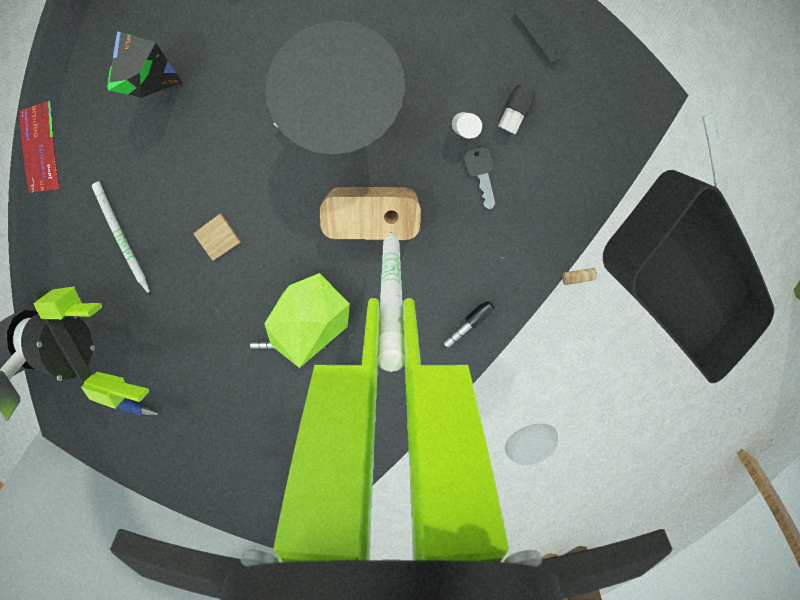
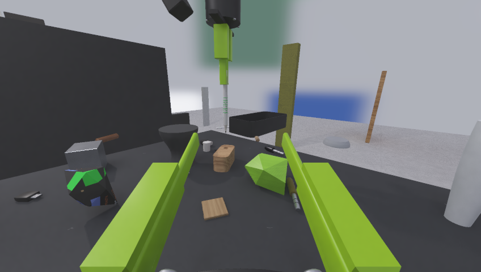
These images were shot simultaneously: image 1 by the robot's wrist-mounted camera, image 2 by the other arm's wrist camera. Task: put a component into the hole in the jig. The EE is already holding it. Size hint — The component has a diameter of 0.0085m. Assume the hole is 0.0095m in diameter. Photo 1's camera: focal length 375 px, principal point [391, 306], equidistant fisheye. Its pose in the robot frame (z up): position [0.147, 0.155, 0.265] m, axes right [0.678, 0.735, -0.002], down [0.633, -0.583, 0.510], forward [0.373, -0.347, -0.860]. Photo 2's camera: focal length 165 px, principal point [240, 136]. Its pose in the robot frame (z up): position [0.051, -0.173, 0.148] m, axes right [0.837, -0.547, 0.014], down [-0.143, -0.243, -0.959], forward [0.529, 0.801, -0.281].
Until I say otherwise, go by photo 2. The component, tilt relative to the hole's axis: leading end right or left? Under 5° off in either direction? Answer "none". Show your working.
Leading end at [225, 133]
50 mm back along its center line: [225, 107]
If it were straight, that would be at [225, 107]
The difference has a component of 0.0 px right
At about 0.53 px/mm, that's 0.0 / 0.53 = 0.0 mm
Its tail end leans asin(0.0 / 50) = 0° that way
Answer: none
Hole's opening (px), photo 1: [391, 217]
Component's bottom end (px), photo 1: [391, 232]
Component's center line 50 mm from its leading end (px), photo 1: [391, 268]
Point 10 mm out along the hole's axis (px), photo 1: [391, 222]
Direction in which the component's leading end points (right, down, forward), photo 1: [0.00, -0.51, 0.86]
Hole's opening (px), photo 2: [226, 147]
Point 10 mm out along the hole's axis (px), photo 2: [226, 143]
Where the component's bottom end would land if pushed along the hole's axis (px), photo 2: [225, 147]
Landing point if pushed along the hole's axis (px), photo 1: [391, 216]
